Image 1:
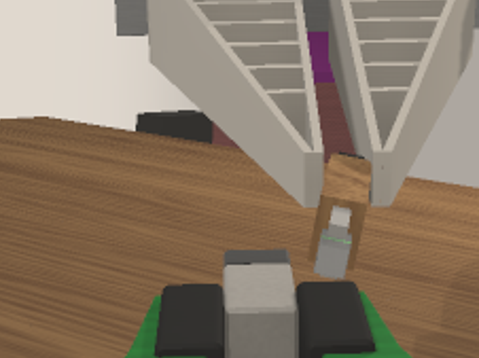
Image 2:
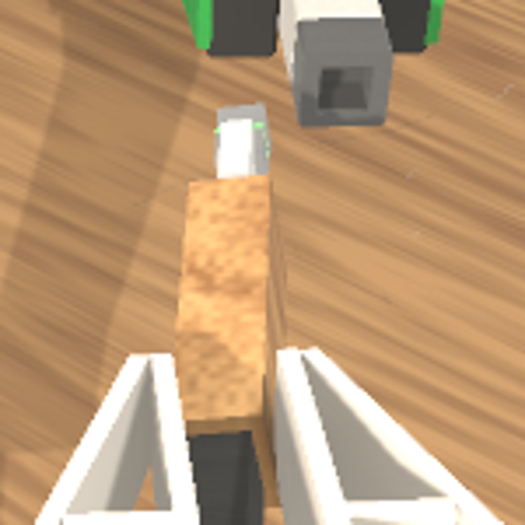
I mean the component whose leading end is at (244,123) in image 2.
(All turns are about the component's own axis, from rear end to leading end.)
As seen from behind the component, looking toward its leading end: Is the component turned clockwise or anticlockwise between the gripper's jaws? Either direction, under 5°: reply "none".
Anticlockwise
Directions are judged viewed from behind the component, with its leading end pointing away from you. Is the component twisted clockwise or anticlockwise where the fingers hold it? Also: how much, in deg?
Anticlockwise, 12°
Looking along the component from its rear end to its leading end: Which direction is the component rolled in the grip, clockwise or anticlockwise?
Anticlockwise
